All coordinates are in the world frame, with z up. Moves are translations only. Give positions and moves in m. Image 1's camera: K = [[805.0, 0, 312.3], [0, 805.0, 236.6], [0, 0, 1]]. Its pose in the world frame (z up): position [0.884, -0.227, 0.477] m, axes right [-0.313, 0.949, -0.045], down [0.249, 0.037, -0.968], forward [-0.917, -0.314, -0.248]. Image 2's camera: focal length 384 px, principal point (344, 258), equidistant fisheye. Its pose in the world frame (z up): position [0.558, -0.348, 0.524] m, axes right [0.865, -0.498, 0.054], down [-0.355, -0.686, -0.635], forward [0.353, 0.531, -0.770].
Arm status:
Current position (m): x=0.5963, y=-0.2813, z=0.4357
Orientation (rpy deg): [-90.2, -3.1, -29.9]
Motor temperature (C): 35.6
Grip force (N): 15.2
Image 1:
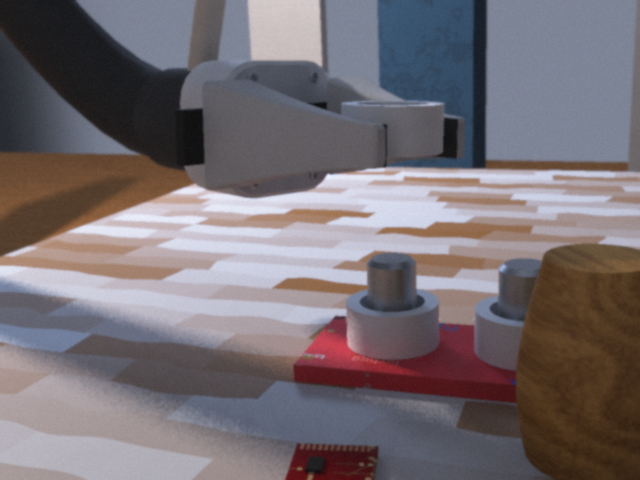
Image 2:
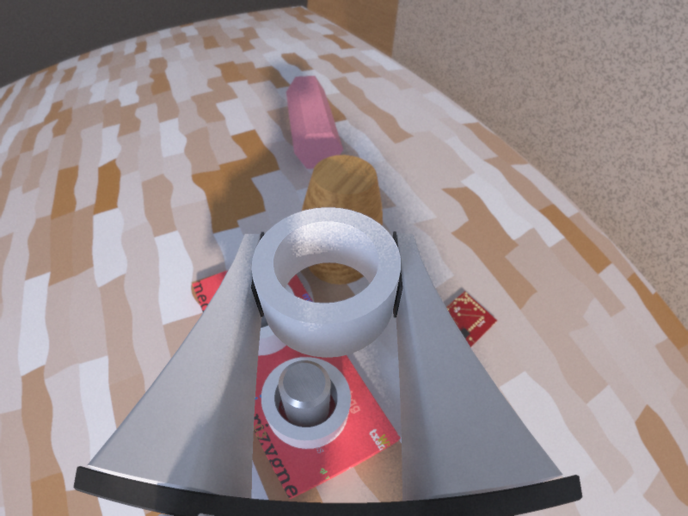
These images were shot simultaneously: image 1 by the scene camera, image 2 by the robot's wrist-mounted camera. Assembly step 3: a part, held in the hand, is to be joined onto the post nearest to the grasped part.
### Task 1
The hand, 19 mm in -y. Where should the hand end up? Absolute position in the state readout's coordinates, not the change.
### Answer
x=0.5963, y=-0.3003, z=0.4357

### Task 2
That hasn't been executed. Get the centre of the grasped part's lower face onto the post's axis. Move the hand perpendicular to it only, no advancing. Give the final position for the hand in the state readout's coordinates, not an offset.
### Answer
x=0.5849, y=-0.2850, z=0.4357
